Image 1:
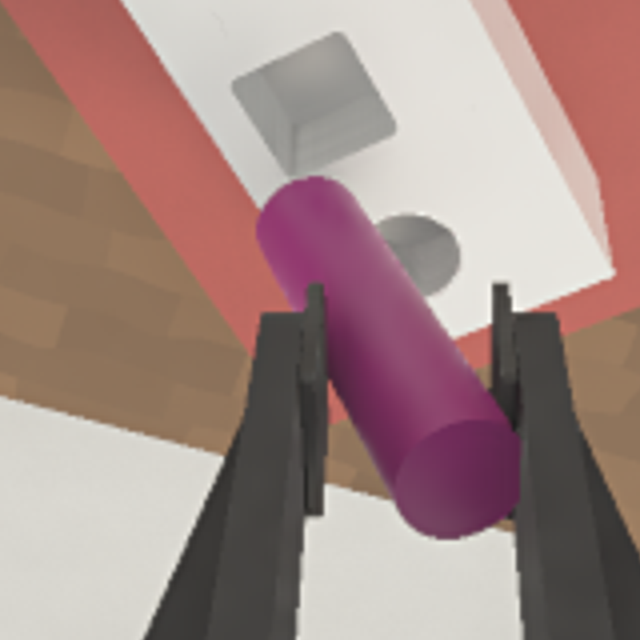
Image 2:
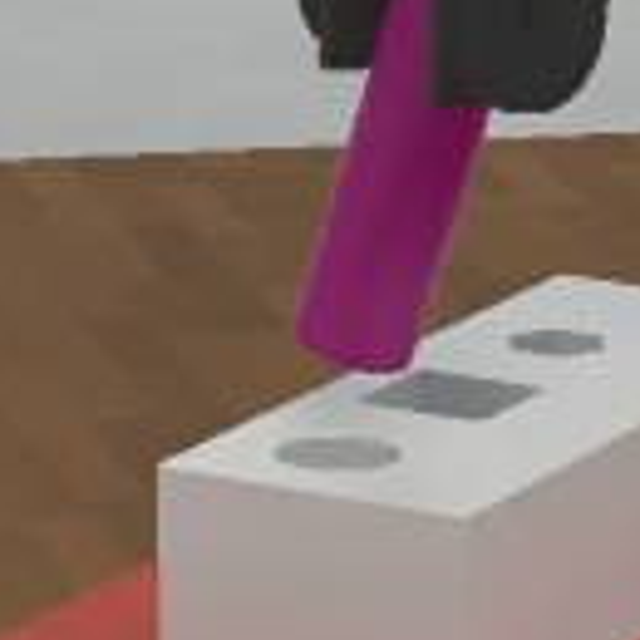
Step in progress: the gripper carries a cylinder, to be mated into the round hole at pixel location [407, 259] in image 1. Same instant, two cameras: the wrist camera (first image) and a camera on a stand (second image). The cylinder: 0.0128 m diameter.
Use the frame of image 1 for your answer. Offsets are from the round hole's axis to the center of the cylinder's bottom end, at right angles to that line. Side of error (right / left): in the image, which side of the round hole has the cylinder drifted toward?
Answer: Left
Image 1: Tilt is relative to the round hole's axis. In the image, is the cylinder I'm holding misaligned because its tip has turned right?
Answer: No
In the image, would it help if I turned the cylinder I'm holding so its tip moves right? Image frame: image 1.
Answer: Yes
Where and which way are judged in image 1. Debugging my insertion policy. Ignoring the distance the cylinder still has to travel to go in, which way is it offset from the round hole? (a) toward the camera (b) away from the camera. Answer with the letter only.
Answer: a
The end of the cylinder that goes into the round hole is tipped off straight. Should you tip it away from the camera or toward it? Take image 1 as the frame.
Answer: toward
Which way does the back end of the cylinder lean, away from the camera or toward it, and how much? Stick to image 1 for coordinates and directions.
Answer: Toward the camera, 8 degrees.
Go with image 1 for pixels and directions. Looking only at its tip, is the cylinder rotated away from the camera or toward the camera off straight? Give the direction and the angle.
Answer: Away from the camera, 8°
